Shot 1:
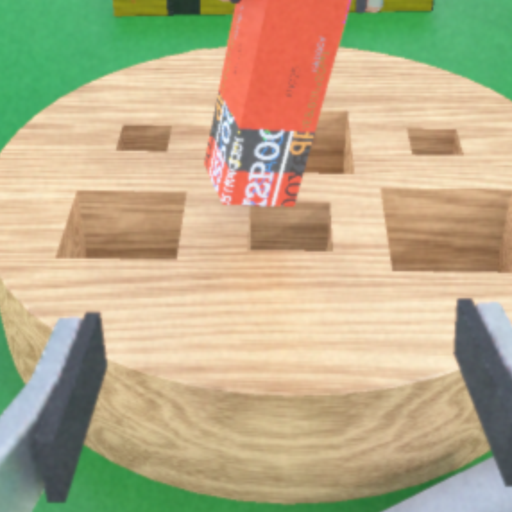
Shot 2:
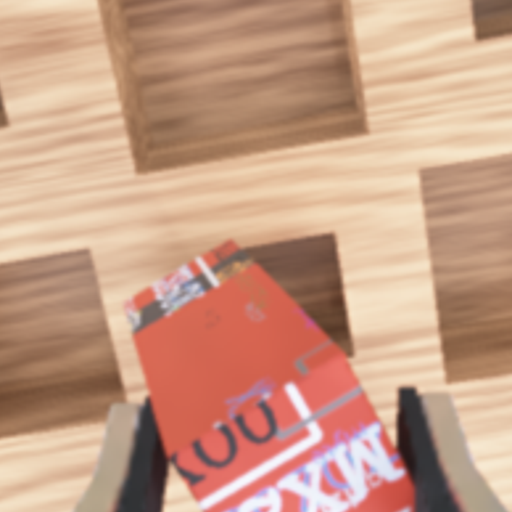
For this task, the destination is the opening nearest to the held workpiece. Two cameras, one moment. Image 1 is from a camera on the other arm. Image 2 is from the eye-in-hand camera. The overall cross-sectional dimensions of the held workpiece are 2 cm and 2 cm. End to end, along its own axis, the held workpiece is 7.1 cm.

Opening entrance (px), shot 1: (290, 225)
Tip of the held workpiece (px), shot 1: (248, 185)
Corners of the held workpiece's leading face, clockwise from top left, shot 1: (203, 165), (271, 167), (294, 207), (222, 205)
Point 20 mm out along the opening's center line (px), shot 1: (291, 162)
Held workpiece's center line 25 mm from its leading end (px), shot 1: (268, 101)
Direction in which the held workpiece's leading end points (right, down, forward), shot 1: [-0.22, 0.79, 0.57]
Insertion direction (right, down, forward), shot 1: [-0.01, 0.77, 0.64]
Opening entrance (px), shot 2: (280, 306)
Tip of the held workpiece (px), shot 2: (207, 322)
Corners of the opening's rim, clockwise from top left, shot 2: (202, 254), (335, 231), (355, 357), (227, 378)
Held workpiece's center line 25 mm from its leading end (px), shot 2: (231, 363)
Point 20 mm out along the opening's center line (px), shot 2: (280, 348)
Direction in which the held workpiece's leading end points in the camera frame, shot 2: [-0.19, -0.27, 0.94]
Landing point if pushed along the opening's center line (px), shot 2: (210, 301)
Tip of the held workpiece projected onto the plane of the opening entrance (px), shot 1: (248, 218)

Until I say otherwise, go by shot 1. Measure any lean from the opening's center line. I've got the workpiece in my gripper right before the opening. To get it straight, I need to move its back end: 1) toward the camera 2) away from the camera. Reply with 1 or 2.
1

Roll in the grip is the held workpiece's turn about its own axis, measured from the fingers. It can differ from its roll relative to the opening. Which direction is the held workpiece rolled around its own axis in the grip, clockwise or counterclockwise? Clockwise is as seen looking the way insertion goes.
Counterclockwise

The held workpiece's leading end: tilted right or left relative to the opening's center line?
Left

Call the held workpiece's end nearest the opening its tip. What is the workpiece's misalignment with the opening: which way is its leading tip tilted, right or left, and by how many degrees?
Left, 12.1 degrees

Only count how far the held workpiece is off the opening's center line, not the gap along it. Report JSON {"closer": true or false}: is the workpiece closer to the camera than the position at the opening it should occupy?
{"closer": false}

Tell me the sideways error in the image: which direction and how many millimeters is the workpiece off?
Left, 11 mm

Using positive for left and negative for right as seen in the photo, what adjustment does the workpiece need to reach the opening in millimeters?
-11 mm

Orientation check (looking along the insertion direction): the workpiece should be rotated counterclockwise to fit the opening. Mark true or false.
False

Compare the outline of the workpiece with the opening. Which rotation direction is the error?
Counterclockwise

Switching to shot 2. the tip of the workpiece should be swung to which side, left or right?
right
